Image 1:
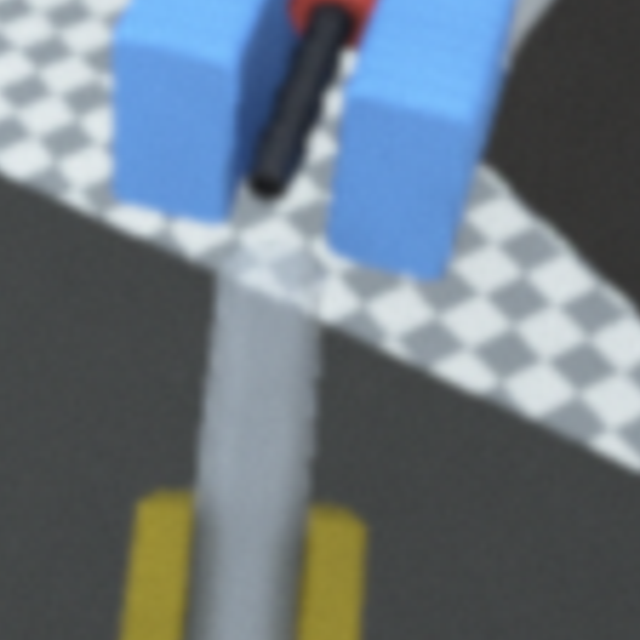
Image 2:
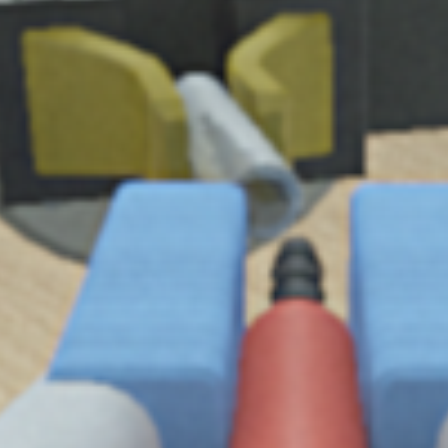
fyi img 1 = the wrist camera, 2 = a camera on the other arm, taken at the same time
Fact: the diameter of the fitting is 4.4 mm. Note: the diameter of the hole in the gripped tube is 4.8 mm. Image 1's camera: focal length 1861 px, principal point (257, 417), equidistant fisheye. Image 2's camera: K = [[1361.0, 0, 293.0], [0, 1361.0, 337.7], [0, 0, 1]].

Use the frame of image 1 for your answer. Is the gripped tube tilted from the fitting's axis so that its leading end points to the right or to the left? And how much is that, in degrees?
12° left
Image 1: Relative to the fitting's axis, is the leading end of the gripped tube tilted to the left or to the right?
Left
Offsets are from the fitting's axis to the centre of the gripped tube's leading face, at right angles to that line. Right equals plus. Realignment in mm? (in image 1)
-2.5 mm
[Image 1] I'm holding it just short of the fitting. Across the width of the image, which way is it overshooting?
To the right.
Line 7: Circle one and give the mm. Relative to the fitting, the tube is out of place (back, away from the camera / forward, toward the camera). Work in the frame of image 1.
Forward, toward the camera, 2.1 mm
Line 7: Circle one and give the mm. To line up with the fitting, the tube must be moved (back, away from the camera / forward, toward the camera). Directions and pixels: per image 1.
Back, away from the camera, 2.1 mm
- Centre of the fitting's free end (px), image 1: (266, 188)
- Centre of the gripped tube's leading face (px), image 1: (272, 269)
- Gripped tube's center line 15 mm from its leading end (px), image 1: (256, 449)
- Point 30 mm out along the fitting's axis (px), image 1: (138, 515)
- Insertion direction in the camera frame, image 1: [0.28, -0.78, 0.57]
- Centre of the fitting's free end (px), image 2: (297, 254)
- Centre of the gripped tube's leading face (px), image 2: (263, 202)
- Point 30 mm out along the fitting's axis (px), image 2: (296, 153)
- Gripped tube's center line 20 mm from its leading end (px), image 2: (226, 149)
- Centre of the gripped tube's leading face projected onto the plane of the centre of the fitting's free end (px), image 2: (261, 235)
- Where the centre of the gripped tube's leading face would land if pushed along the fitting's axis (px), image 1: (305, 183)
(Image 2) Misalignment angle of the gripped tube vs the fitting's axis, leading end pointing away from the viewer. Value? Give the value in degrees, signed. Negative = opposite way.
-2
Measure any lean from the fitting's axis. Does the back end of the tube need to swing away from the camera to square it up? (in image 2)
No
